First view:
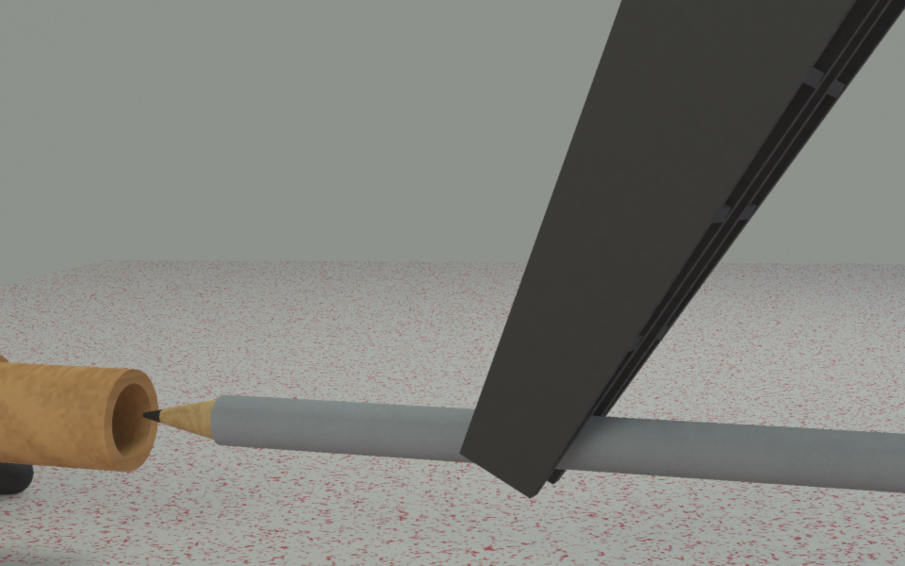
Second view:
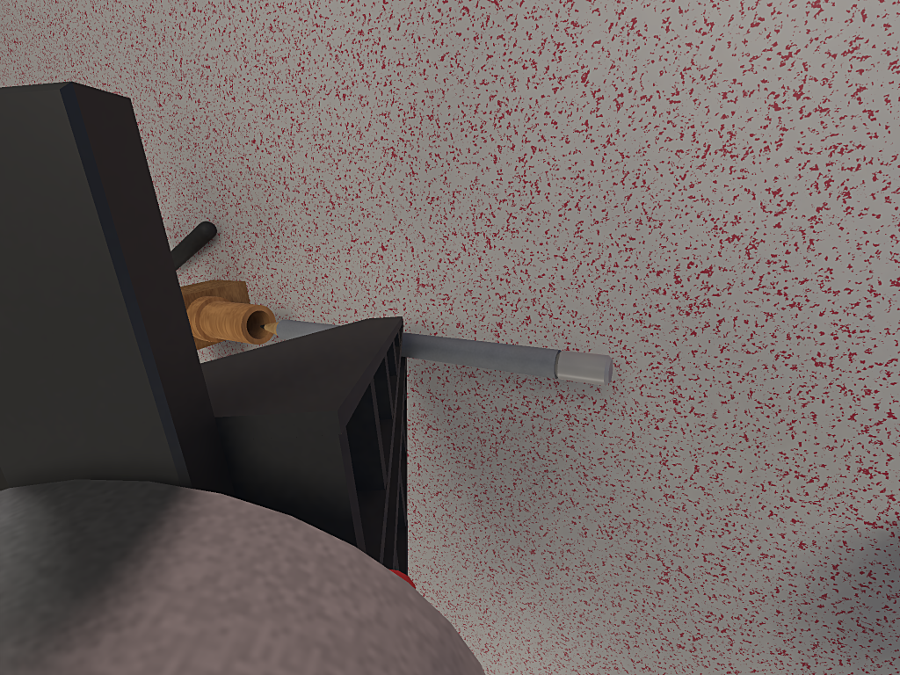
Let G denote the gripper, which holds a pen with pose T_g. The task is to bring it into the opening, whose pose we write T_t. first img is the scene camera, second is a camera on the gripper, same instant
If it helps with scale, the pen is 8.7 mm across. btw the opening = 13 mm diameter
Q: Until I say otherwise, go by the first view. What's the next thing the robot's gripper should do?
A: It's lined up and straight, so slide it straight in.
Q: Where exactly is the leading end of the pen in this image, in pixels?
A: x=144, y=415
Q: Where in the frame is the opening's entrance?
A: x=132, y=420
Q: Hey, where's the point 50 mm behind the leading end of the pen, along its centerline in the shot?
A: x=411, y=431
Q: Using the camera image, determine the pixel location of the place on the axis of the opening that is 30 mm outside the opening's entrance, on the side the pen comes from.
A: x=287, y=430
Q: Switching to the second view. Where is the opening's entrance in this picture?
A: x=259, y=324
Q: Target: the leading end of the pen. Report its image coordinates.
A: x=260, y=326
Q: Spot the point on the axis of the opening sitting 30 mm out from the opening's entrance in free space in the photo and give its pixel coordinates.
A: x=306, y=330
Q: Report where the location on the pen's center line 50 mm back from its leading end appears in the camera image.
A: x=345, y=337
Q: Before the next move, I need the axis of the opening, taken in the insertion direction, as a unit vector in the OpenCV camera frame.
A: [-0.87, -0.10, 0.49]
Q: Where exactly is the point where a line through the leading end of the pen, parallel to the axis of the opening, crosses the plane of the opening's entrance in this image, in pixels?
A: x=257, y=325
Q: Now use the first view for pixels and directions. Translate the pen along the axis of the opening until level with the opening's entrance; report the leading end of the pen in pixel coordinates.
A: x=131, y=414
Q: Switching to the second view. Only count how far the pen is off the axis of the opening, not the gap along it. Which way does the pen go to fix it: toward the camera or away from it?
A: Away from the camera, 1.0 mm.
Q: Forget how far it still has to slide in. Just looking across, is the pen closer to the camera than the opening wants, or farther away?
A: closer
